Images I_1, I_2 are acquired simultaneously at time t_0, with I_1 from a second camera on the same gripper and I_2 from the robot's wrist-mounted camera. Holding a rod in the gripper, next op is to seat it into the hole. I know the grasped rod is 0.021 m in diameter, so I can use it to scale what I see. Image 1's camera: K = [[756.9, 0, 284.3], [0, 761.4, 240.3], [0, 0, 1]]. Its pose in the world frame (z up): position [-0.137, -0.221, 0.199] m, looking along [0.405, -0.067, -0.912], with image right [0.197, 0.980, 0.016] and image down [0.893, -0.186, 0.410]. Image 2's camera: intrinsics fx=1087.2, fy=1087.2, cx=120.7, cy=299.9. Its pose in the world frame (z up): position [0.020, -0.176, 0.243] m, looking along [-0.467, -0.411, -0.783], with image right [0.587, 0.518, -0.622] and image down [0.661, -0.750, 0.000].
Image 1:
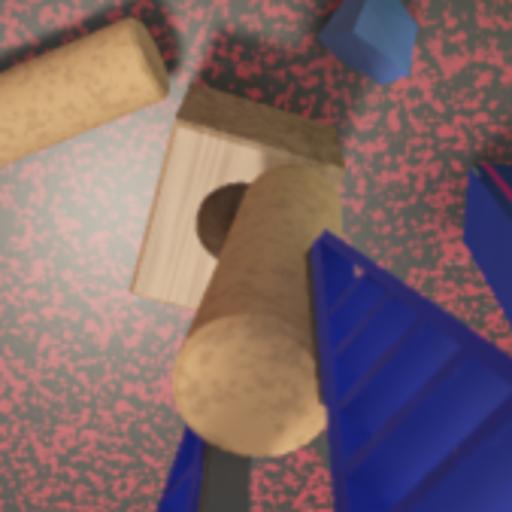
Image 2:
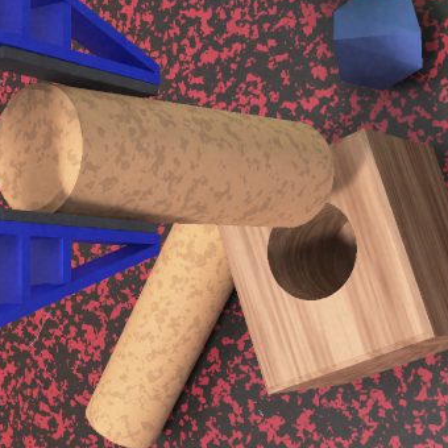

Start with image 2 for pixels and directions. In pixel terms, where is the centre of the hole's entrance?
(310, 250)
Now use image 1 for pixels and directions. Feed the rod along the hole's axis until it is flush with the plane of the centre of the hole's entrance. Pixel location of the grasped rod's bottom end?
(291, 187)
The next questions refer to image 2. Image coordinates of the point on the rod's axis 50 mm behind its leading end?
(116, 158)
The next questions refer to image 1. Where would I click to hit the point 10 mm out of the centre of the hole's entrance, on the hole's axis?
(239, 243)
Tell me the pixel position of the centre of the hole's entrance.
(241, 225)
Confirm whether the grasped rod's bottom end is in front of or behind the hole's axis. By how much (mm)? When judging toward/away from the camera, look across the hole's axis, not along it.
In front, 10 mm
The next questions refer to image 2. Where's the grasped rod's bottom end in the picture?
(292, 175)
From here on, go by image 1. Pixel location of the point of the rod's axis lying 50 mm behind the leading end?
(267, 322)
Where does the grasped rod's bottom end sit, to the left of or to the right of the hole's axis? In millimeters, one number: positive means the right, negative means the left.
11
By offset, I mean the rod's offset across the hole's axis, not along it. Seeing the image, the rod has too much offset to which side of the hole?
The right
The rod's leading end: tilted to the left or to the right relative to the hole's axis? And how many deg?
Right, 6°
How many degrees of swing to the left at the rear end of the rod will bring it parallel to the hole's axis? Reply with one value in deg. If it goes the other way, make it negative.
-6
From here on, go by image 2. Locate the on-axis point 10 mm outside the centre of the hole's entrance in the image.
(287, 248)
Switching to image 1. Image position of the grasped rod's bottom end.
(292, 210)
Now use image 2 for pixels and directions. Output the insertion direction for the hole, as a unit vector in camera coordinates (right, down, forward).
[0.62, 0.00, 0.78]
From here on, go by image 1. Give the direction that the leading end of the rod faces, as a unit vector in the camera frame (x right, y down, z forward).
[0.08, -0.37, 0.93]
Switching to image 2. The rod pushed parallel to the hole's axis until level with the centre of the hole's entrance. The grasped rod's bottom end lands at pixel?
(326, 181)
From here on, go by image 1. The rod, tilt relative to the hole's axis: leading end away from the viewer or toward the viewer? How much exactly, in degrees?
Away, 2°
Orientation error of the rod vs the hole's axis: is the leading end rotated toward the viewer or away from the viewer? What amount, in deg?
Away, 2°
